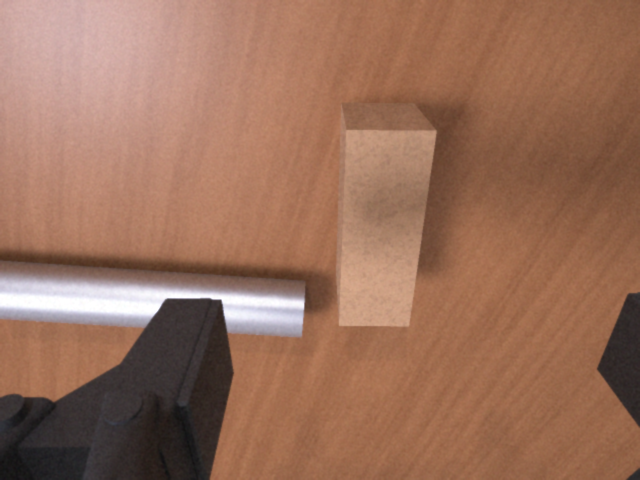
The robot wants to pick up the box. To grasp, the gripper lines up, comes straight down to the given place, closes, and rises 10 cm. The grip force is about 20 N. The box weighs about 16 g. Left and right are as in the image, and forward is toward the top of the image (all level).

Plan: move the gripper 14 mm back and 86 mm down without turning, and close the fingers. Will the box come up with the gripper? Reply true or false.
true
